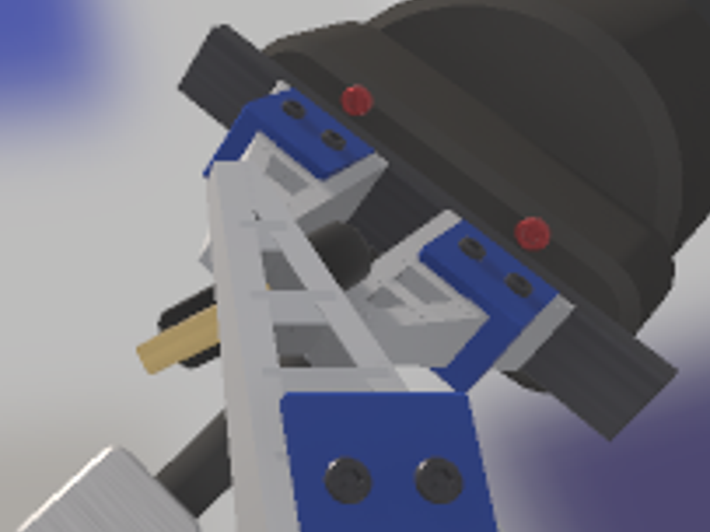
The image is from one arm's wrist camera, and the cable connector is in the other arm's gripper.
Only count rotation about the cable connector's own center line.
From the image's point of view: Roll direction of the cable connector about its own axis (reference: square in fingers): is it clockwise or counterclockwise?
clockwise
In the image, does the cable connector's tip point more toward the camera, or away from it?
toward
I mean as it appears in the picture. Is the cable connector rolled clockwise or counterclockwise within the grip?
clockwise
